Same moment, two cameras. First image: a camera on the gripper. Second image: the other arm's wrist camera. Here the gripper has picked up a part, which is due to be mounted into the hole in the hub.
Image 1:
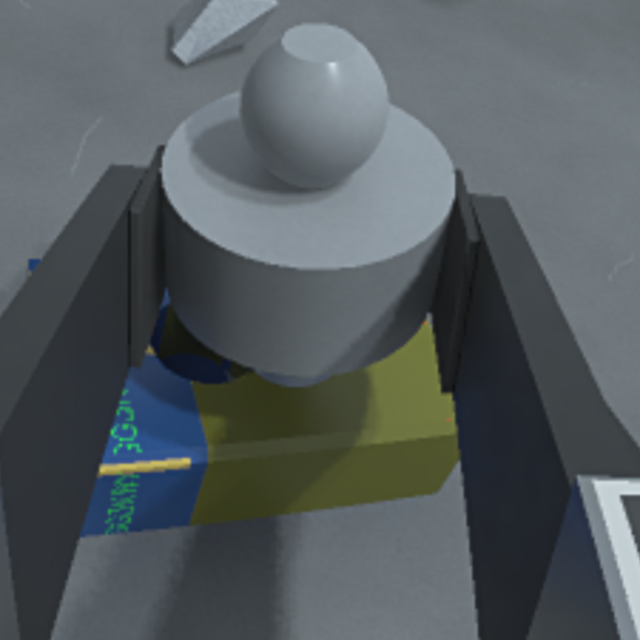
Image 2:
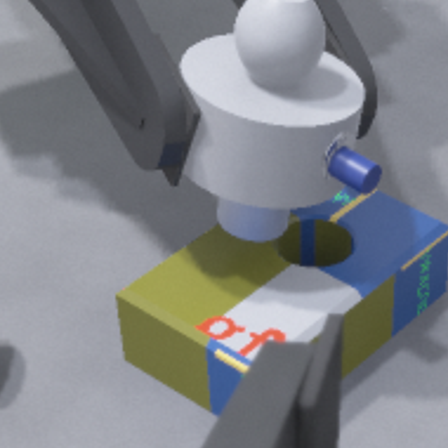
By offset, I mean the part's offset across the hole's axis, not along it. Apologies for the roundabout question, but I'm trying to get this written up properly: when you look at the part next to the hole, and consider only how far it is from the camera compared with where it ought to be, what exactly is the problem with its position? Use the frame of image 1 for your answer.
It's too close to the camera
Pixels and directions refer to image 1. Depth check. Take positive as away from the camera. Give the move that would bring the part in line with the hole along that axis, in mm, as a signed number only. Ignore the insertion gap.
+2.9
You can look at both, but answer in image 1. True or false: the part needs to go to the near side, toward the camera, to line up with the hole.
False
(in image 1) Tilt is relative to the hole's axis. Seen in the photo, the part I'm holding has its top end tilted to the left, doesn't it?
Yes
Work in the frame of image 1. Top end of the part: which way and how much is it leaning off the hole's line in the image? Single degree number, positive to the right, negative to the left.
-10°
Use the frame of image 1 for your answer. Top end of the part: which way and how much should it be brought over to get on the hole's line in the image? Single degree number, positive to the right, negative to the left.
10°
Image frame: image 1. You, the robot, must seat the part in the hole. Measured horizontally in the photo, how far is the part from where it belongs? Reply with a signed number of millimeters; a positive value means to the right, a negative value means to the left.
+12.6 mm
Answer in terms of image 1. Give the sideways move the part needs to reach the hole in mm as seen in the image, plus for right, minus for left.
-12.6 mm
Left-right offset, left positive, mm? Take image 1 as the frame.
-12.6 mm
